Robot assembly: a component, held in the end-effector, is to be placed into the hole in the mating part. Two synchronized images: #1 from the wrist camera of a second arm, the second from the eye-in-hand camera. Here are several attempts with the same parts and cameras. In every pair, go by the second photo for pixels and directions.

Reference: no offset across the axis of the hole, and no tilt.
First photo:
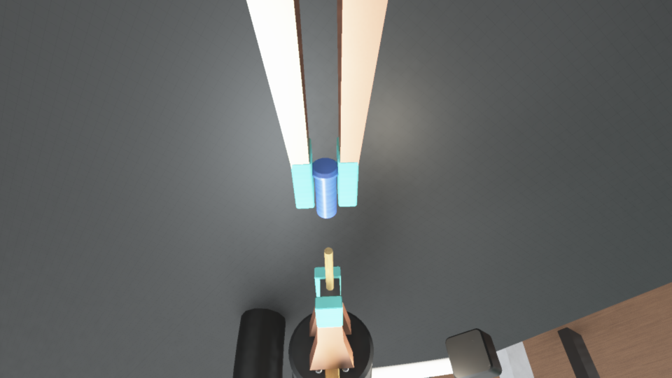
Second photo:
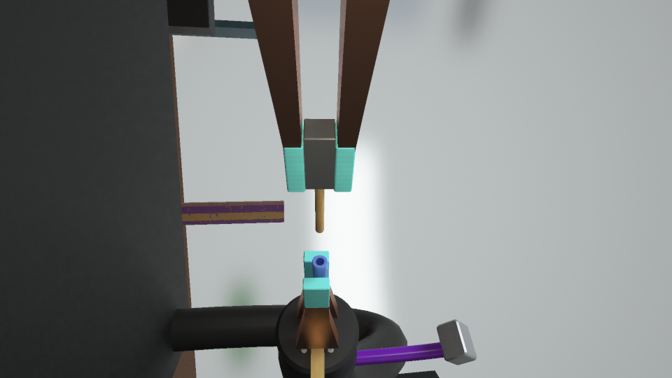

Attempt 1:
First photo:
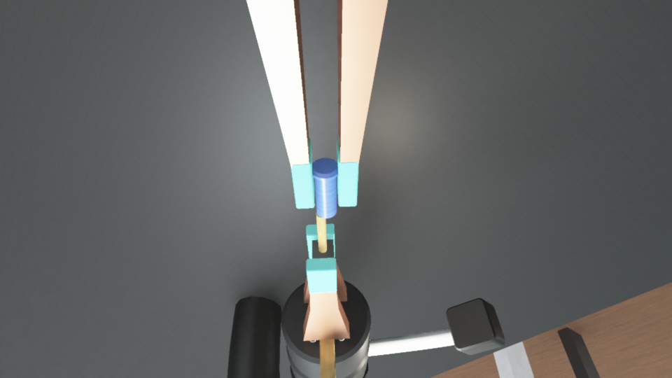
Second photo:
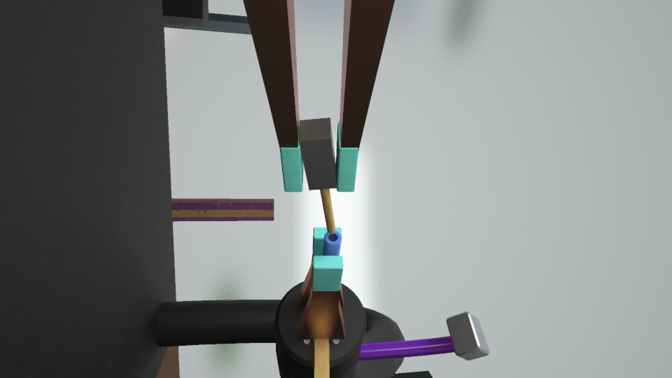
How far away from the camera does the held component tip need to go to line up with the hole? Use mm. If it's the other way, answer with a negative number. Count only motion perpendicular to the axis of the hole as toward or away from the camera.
-3

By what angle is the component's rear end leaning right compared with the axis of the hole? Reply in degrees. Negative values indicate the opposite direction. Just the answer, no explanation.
-8.7

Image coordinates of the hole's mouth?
(332, 237)

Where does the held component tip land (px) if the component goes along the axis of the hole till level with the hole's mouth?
(331, 232)

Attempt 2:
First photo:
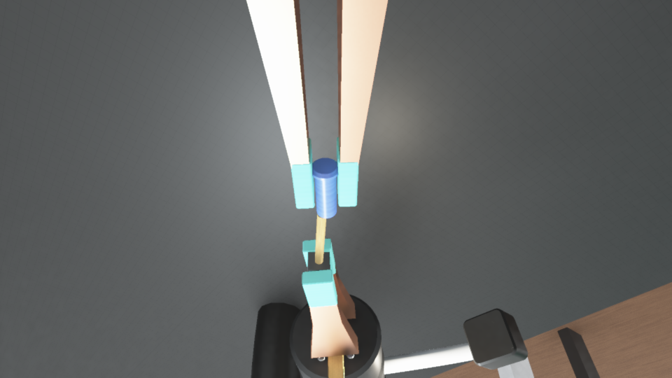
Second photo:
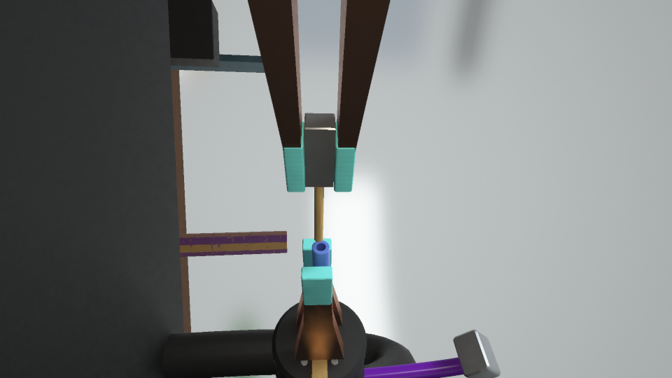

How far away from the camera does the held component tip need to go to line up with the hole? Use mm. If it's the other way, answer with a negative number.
-2

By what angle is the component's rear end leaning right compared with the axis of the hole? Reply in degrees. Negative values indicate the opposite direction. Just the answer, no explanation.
1.4

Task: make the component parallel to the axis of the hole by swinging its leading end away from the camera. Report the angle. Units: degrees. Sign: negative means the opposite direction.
4.5

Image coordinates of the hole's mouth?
(320, 246)

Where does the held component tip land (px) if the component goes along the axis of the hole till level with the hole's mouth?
(318, 243)

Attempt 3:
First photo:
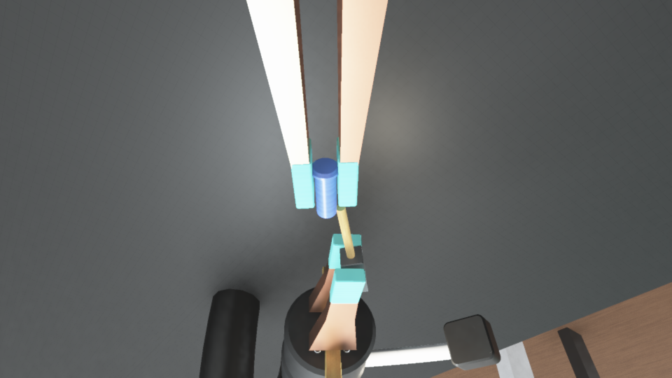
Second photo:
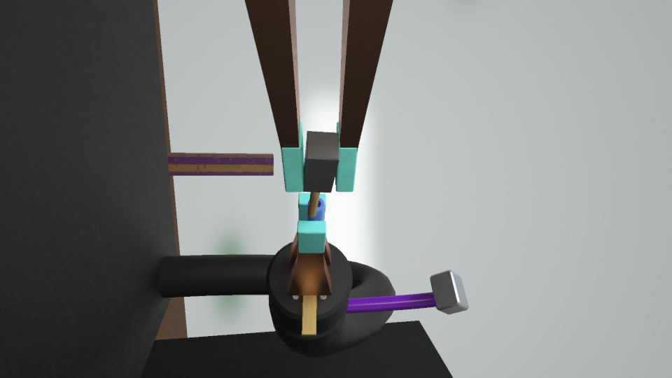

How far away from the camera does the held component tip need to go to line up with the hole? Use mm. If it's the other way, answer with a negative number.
7

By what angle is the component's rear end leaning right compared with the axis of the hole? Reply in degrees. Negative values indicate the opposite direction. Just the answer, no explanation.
2.8

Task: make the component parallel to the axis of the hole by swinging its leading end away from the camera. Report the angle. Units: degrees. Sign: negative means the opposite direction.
-8.1

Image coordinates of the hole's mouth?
(316, 203)

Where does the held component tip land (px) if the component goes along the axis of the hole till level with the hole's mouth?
(311, 213)

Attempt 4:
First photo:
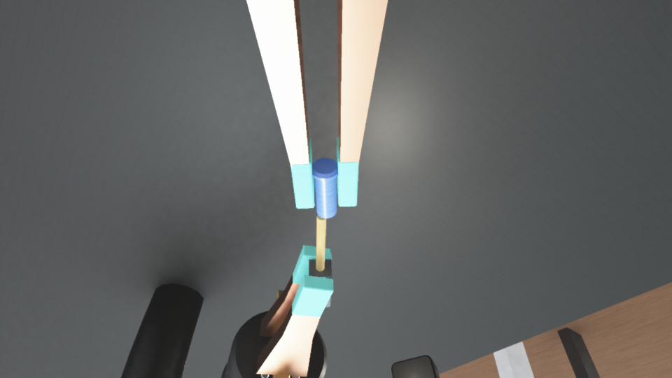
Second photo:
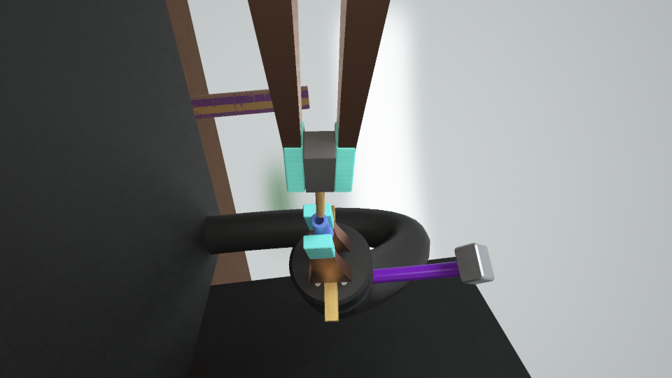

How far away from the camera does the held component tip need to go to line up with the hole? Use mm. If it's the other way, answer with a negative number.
-2

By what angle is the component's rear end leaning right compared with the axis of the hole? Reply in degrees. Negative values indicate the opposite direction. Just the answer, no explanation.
6.2

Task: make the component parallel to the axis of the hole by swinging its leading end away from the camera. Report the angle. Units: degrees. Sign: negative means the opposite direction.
1.8

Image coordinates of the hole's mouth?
(318, 220)

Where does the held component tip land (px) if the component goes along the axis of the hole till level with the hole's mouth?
(320, 215)

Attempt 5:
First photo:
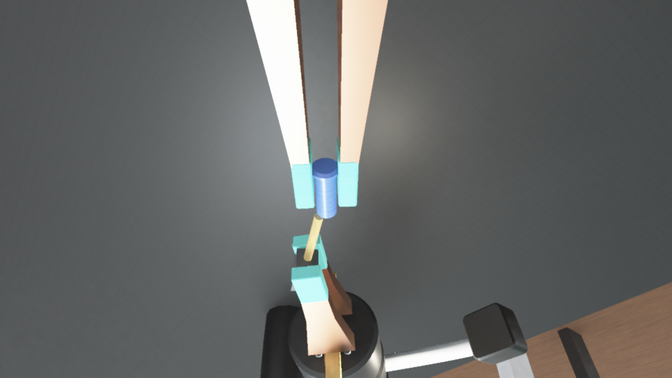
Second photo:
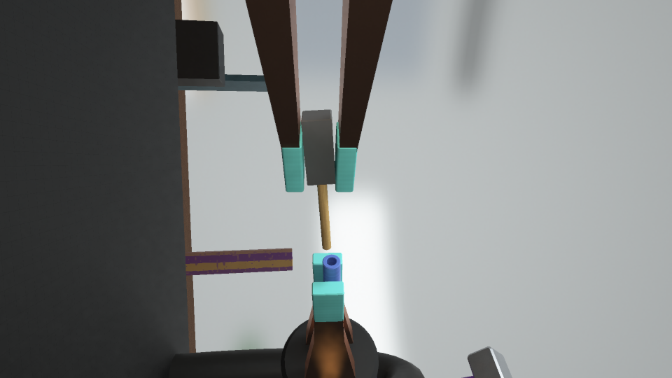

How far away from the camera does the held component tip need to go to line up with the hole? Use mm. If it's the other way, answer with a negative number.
-4

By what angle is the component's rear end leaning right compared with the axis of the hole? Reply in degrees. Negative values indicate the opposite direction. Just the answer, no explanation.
-2.4

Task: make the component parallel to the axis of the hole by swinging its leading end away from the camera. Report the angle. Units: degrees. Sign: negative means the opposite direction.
11.6

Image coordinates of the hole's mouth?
(331, 261)

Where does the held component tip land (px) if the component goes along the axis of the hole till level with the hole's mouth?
(327, 255)
